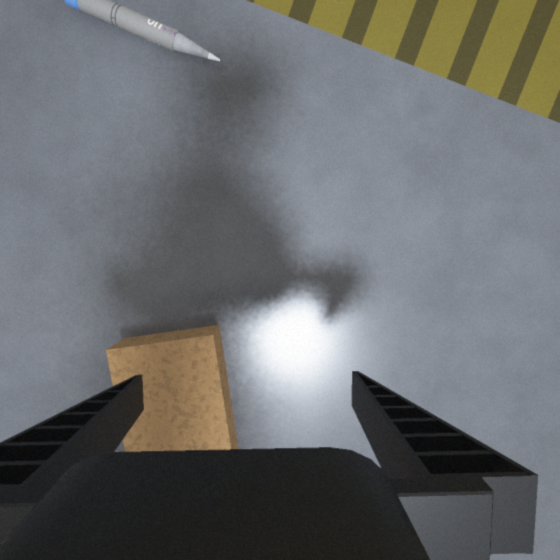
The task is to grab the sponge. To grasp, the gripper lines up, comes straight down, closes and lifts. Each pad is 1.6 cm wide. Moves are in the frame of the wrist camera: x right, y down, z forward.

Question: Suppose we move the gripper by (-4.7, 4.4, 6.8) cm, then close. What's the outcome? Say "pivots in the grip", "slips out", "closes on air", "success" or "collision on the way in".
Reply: success

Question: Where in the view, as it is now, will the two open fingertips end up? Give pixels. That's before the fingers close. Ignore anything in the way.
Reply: (106, 430) and (255, 427)

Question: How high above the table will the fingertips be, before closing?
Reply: 0.8 cm

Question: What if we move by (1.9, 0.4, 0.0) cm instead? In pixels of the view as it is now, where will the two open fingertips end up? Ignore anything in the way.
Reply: (186, 401) and (394, 397)

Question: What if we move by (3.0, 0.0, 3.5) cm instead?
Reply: (222, 372) and (394, 369)

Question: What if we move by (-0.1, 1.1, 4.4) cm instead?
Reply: (170, 387) and (334, 384)
